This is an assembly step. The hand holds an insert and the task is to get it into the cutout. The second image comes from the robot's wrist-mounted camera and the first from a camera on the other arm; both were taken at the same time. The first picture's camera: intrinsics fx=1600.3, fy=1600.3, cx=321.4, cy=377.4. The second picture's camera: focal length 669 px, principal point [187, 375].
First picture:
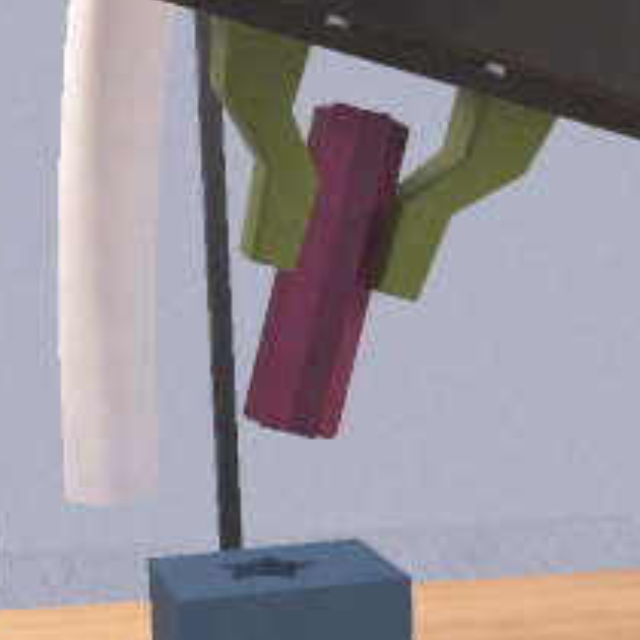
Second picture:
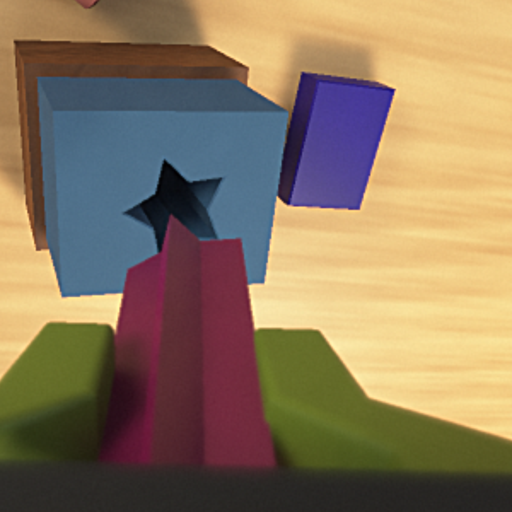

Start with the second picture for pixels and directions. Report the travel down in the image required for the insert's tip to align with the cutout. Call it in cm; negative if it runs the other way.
0.07
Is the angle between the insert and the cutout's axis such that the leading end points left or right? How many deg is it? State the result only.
Right, 16°
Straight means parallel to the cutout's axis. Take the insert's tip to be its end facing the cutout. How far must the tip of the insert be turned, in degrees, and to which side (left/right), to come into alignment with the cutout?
16 degrees, left
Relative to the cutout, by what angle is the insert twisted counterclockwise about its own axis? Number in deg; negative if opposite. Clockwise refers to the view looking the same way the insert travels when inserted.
2
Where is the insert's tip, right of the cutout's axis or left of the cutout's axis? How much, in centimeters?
Left, 0.58 cm
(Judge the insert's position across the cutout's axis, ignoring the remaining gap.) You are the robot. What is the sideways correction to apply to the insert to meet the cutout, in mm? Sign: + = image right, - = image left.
+5.8 mm
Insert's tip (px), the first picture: [288, 430]
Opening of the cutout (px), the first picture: [266, 567]
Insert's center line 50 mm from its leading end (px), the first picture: [343, 198]
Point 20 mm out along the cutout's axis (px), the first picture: [262, 474]
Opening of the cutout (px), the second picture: [178, 211]
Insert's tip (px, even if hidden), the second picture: [188, 268]
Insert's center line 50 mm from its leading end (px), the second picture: [186, 450]
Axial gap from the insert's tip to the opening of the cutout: 2.90 cm
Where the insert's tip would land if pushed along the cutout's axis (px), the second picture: [151, 210]
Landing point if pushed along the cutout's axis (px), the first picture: [293, 564]
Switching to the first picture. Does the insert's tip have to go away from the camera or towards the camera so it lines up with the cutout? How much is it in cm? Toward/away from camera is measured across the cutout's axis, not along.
Towards, 0.10 cm
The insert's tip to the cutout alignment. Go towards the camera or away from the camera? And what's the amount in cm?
Towards, 0.10 cm
